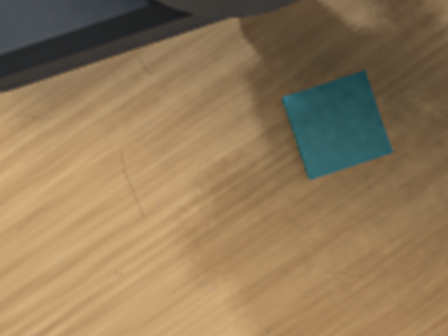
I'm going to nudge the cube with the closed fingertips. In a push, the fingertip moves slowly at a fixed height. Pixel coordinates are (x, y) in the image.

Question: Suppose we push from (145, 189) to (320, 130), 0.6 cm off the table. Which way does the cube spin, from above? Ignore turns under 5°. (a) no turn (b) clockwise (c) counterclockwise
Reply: a
